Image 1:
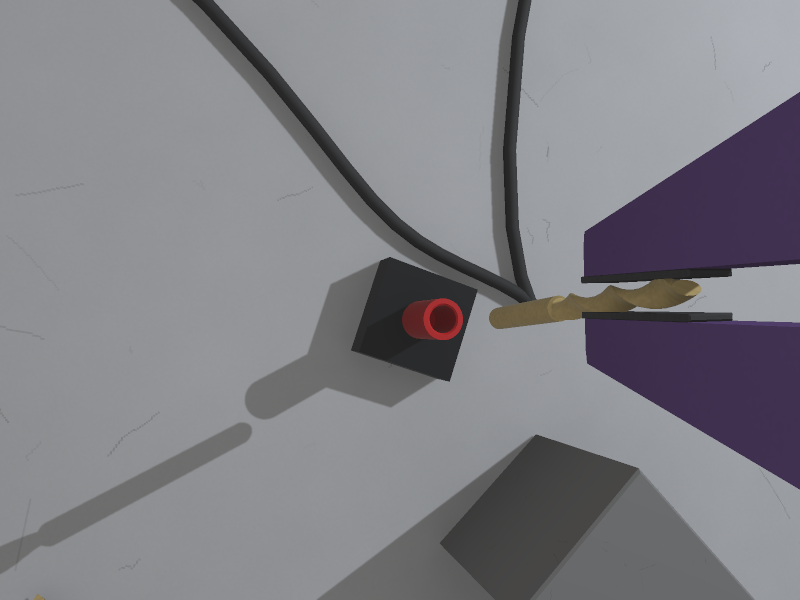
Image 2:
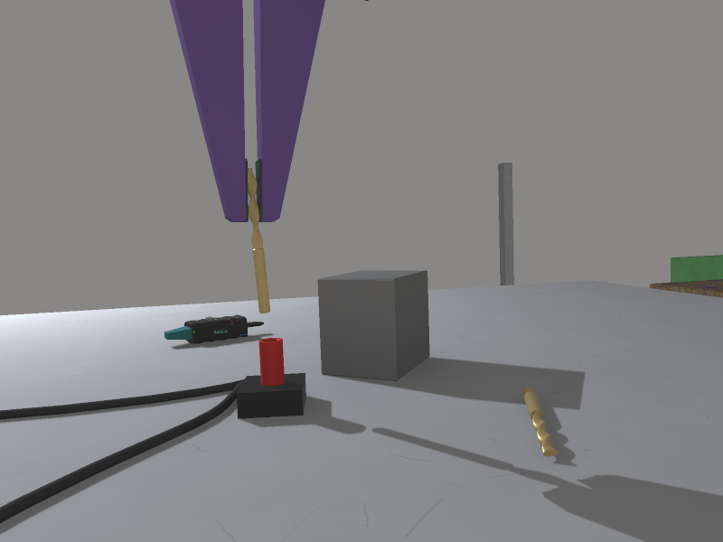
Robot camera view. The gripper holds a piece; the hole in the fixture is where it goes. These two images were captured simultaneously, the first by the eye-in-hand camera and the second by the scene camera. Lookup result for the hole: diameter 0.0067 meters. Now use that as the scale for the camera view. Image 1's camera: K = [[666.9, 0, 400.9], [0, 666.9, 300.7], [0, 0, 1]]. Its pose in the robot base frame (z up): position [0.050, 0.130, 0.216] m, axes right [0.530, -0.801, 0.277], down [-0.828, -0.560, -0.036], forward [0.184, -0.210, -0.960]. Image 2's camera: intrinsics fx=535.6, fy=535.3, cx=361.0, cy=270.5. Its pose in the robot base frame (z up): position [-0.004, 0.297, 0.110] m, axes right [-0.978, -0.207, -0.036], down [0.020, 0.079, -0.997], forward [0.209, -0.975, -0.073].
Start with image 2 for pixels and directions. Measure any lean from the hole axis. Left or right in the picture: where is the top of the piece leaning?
Left
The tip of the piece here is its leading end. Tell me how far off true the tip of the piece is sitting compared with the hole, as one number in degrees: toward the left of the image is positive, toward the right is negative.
-3°
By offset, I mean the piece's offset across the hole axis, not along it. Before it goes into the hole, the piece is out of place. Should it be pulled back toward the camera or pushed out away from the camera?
Pulled back
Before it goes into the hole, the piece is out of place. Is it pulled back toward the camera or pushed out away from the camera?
Pushed out
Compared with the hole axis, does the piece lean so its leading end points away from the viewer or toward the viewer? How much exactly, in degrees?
away, 1 degree
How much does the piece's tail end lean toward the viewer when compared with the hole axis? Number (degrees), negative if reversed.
1
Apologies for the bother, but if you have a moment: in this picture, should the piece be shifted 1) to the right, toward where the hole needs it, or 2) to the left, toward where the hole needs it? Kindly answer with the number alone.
1
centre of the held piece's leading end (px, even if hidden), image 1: (498, 318)
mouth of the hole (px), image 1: (443, 319)
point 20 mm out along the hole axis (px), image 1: (475, 318)
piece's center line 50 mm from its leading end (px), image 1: (631, 296)
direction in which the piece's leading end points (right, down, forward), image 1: [-0.28, 0.09, 0.96]
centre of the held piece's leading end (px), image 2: (264, 312)
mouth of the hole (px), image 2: (270, 340)
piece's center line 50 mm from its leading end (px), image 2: (252, 198)
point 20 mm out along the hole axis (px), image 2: (268, 293)
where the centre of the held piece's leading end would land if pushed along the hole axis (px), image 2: (266, 336)
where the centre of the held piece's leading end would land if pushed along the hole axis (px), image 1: (480, 319)
